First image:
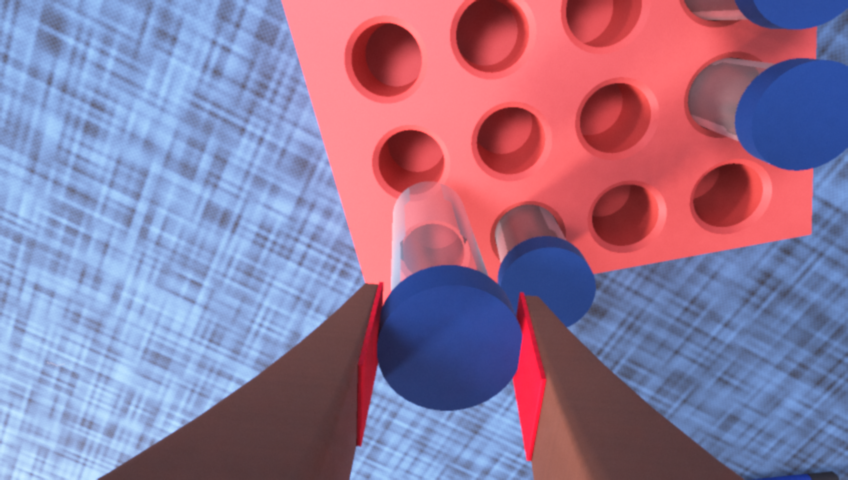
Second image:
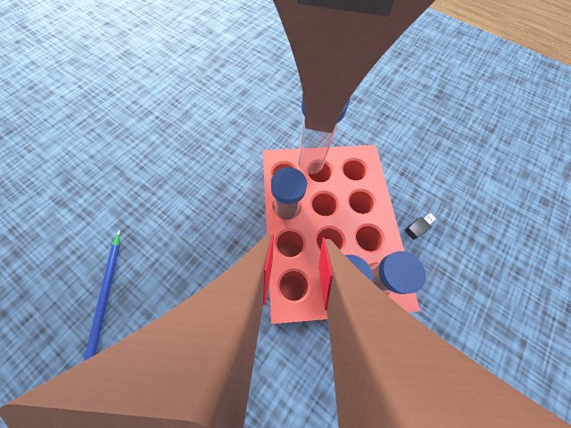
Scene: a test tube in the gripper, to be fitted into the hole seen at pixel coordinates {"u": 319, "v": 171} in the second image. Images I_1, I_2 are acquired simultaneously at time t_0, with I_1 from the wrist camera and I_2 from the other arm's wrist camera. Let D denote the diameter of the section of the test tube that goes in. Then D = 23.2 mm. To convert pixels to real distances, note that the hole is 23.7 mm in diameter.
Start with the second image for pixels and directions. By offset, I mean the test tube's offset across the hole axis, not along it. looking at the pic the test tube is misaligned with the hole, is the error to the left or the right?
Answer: to the left

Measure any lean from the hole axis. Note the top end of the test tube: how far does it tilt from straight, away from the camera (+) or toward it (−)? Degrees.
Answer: -5°

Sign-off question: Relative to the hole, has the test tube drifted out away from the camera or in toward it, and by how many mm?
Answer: In toward the camera, 8 mm
